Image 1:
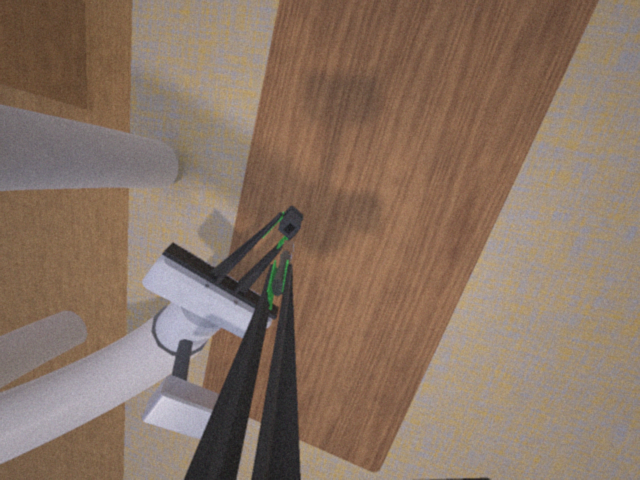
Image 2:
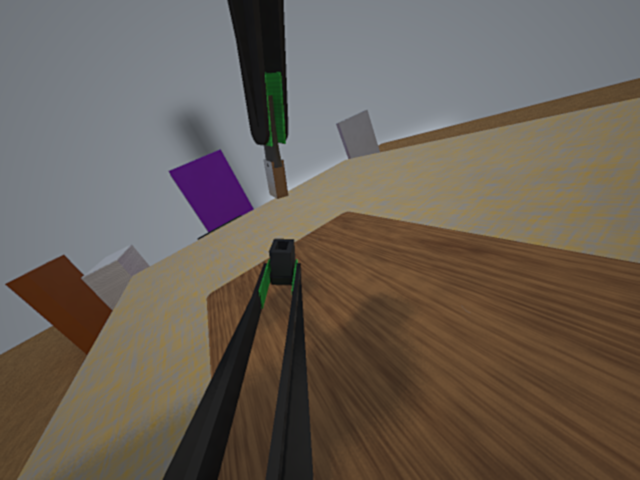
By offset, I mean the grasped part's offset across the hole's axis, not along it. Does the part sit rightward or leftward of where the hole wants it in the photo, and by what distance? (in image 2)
Rightward, 1.0 mm
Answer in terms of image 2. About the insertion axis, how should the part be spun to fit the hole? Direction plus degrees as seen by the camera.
CW 38°
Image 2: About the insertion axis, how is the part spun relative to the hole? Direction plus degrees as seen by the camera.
CCW 38°
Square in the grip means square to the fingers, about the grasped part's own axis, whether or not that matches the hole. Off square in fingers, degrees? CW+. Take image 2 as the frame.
+9°
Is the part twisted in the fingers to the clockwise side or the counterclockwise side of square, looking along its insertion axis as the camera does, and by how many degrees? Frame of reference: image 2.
the clockwise side, 9 degrees
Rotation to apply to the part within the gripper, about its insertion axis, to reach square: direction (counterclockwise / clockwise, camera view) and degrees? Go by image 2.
counterclockwise, 9°
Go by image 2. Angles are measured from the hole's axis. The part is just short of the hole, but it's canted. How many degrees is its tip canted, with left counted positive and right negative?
-4°
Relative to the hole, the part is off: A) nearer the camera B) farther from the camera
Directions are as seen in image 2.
B
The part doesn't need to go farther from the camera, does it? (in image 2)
No, it doesn't.
